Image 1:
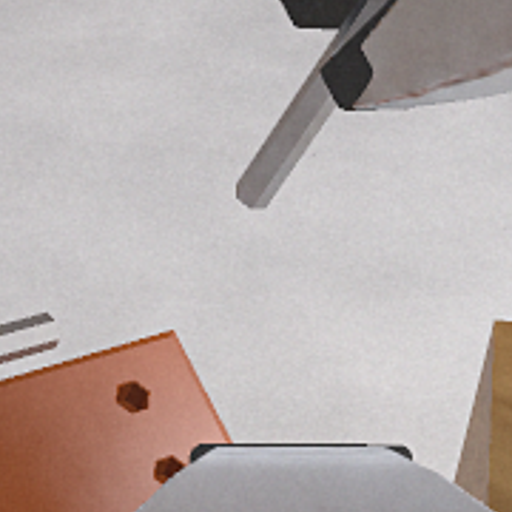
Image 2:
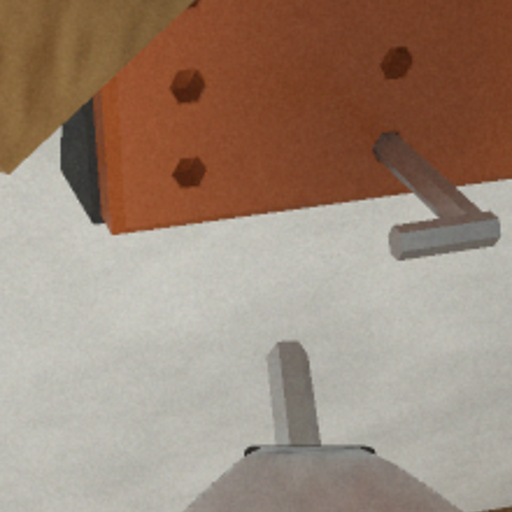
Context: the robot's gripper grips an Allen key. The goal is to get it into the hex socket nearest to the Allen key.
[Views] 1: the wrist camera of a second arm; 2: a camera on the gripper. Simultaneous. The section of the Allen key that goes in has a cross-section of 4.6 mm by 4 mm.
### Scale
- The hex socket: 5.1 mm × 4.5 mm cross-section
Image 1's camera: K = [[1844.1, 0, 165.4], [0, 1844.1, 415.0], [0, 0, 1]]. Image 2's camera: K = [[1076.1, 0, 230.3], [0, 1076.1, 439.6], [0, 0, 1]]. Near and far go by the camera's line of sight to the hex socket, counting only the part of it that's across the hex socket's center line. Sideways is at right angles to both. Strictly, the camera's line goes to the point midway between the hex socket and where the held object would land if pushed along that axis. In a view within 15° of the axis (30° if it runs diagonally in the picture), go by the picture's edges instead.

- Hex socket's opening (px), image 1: [132, 396]
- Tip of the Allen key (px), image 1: [249, 198]
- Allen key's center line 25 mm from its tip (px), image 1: [354, 44]
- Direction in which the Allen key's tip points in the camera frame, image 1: [-0.44, 0.61, 0.67]
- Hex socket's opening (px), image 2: [190, 173]
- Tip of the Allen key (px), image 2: [287, 354]
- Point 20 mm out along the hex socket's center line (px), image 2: [232, 235]
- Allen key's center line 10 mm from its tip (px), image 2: [294, 415]
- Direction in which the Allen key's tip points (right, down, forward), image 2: [-0.04, -0.69, 0.72]
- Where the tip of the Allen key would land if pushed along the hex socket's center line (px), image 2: [172, 176]
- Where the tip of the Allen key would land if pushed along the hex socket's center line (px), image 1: [149, 391]
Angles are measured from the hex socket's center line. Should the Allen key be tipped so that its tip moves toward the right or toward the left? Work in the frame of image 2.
Its tip should move toward the left.
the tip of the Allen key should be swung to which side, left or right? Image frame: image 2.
left
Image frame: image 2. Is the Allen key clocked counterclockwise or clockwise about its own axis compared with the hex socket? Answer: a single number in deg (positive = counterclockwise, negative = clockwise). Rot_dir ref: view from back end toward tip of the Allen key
0
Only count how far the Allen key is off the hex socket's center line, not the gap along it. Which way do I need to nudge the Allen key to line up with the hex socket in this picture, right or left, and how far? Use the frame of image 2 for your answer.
Right, 2.7 mm
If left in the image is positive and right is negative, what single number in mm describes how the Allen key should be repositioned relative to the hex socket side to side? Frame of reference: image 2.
-2.7 mm
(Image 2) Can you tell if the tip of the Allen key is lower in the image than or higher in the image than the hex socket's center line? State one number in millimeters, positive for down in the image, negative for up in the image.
0.1
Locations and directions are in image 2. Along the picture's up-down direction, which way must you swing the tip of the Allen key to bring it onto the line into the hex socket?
Downward
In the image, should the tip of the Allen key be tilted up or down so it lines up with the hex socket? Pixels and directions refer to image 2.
down
